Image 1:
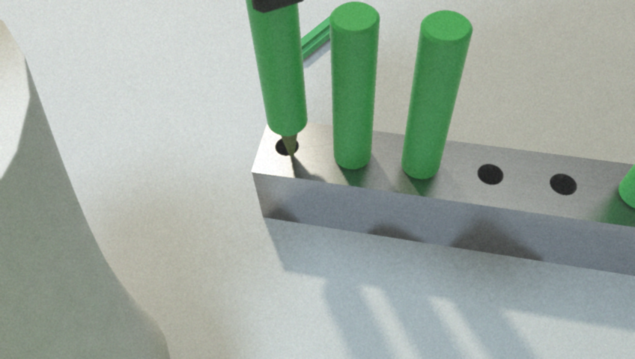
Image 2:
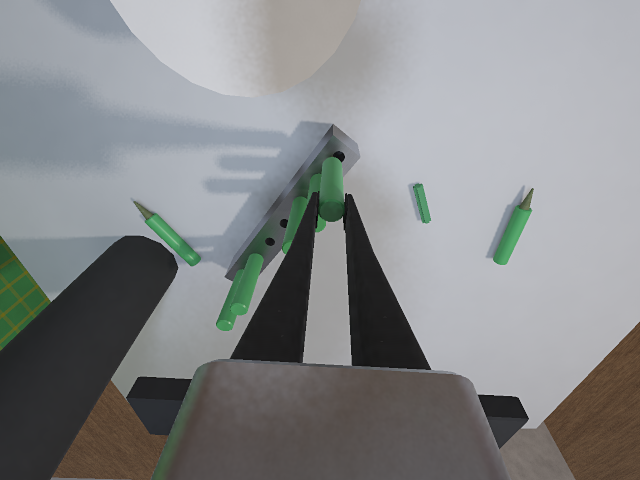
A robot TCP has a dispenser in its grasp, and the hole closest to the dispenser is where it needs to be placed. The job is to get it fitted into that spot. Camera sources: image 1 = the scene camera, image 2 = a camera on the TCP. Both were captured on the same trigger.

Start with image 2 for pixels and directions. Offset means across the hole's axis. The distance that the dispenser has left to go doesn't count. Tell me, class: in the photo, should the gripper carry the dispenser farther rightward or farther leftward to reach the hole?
It should carry it farther rightward.
